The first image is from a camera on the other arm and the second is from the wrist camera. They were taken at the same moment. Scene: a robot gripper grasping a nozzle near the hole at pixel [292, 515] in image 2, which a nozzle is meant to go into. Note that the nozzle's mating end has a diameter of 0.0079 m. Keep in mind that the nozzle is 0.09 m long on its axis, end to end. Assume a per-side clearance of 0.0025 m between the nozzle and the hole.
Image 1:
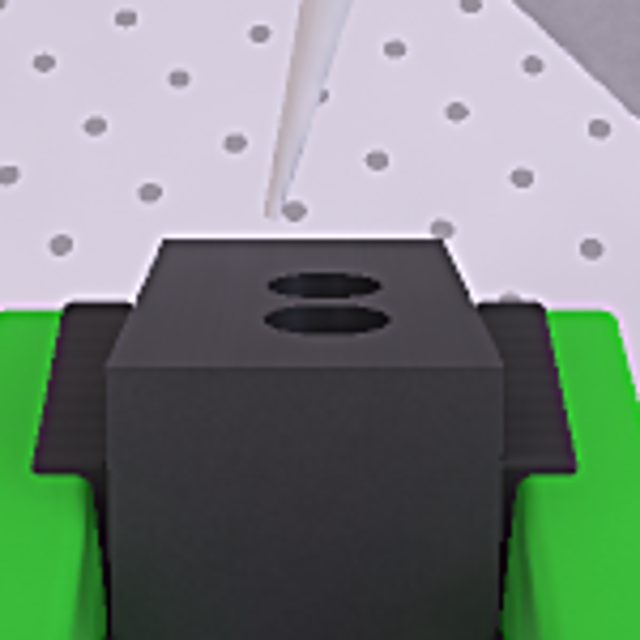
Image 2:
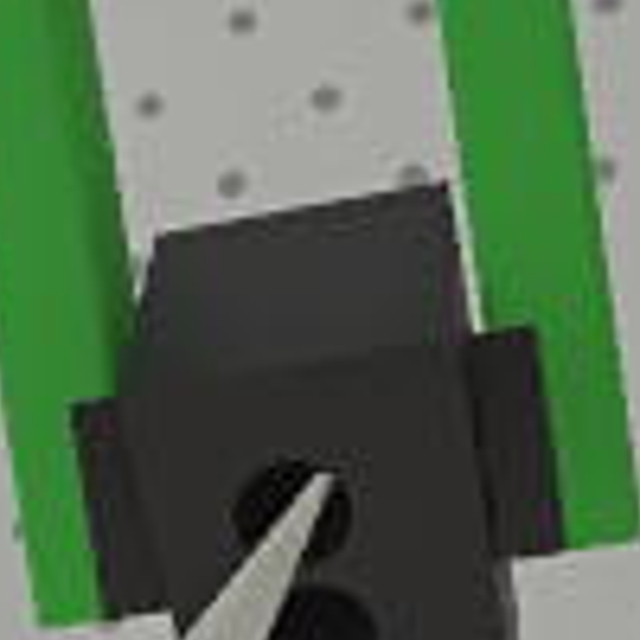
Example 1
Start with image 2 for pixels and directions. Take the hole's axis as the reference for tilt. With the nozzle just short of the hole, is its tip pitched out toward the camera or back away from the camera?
Out toward the camera

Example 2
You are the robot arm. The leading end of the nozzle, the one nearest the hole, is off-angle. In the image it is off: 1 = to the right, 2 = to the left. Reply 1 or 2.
1

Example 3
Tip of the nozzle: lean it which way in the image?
Left

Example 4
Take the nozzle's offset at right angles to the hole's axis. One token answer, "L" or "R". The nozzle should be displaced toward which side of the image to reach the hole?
L

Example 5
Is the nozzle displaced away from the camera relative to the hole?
No
